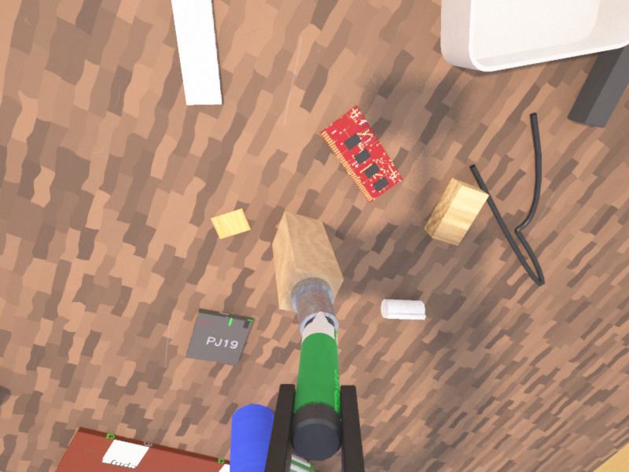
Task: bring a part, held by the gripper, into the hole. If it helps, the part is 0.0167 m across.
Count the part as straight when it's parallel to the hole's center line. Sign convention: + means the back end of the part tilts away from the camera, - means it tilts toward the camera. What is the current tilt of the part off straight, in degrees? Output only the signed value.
-14.5

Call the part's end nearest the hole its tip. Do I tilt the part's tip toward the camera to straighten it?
Yes.

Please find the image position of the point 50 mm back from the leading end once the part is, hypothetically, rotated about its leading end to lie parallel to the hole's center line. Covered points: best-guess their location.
(339, 388)

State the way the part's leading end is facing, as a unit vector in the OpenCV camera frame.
[0.03, -0.28, 0.96]

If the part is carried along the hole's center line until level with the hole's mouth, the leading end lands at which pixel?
(320, 310)

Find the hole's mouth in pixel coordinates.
(319, 327)

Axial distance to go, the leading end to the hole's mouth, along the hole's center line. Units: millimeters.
1.6 mm

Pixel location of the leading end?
(320, 312)

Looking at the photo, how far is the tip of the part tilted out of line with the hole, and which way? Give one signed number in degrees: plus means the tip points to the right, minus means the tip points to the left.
7.7°

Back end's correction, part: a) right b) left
a

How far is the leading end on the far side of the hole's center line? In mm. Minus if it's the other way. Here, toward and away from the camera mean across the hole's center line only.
-11.6

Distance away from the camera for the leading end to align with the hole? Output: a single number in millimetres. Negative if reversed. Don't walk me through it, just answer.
+11.6
